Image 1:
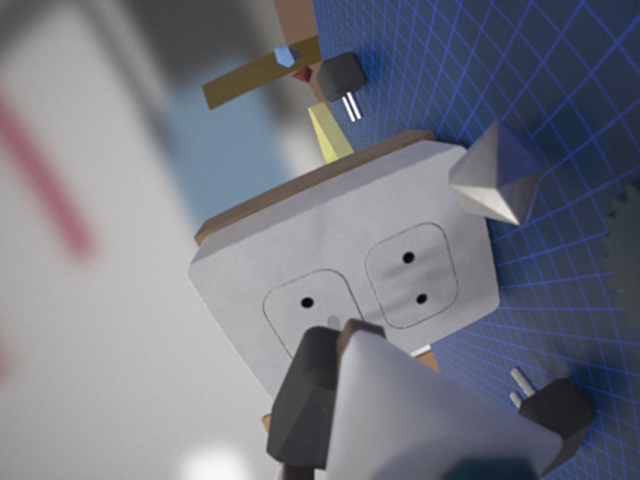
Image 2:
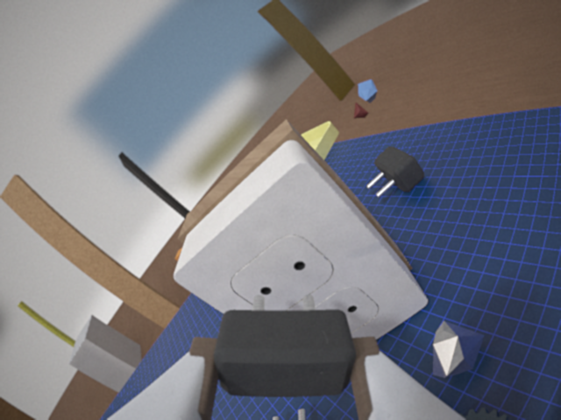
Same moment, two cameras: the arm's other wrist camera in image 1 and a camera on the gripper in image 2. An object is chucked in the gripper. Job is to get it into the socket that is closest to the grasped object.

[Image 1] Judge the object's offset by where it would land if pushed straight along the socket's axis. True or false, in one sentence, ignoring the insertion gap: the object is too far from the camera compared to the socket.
True, it is too far from the camera.
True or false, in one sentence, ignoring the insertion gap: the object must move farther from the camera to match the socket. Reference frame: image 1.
False, it must not move farther from the camera.
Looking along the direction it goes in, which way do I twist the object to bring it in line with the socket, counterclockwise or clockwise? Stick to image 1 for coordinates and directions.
Twist it 43° counterclockwise.
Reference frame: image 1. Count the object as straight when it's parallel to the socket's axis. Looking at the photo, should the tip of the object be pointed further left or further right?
It should be pointed further left.
